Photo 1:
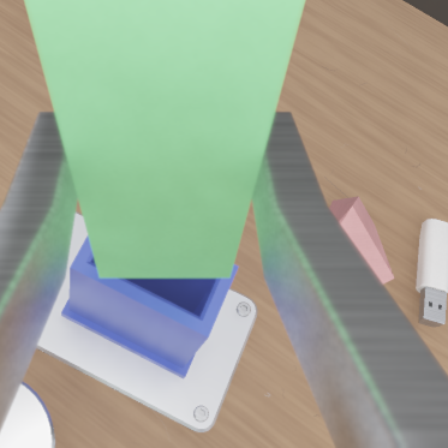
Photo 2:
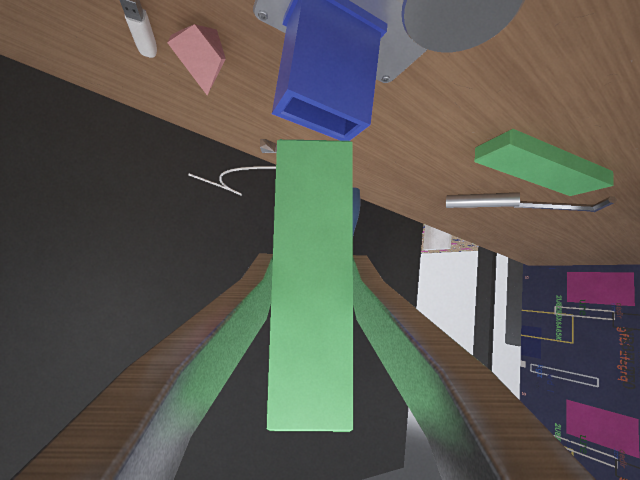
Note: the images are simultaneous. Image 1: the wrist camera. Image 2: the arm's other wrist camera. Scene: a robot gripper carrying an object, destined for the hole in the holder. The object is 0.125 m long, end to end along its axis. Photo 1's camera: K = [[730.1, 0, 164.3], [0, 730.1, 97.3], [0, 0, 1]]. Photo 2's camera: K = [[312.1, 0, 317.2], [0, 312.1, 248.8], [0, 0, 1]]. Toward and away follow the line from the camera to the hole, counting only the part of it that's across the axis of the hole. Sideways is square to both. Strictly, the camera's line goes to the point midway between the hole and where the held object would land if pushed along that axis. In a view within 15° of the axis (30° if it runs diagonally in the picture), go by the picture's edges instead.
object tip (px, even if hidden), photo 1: [164, 254]
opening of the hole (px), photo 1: [155, 266]
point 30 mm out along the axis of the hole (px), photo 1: [168, 232]
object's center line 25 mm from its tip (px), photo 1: [164, 221]
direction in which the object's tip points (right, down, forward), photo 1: [0.00, 0.50, 0.87]
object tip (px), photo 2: [314, 145]
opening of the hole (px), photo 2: [320, 119]
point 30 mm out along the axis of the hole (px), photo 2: [312, 177]
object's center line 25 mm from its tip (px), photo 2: [313, 196]
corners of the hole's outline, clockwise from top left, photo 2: [293, 98], [358, 125], [343, 137], [282, 113]
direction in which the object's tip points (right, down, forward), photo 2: [0.01, -0.99, 0.15]
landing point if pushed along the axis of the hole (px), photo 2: [318, 118]
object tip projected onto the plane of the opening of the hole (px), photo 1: [158, 269]

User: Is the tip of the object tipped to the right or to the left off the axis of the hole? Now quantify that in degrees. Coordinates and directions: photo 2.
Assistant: 7 degrees left

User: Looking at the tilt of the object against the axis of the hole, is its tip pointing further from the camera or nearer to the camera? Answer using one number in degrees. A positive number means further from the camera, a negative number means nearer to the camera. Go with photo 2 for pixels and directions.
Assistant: 0

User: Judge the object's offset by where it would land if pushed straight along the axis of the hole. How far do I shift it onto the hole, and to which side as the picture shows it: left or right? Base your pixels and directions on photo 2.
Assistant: 1 mm to the right

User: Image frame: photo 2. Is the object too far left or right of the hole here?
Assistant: left

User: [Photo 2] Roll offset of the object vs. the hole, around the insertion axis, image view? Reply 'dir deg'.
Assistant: ccw 25

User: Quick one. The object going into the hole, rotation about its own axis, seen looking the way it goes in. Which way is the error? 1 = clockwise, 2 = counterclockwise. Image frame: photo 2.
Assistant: 2

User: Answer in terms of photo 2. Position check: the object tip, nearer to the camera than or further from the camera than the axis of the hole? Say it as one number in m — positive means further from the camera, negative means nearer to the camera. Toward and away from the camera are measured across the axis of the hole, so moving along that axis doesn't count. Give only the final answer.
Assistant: -0.001

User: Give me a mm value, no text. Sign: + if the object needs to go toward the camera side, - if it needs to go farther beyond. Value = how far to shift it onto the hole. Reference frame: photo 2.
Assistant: -1

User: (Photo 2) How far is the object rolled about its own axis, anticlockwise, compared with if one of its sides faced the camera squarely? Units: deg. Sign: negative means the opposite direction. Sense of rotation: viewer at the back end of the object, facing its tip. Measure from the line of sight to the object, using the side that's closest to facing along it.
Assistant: 0
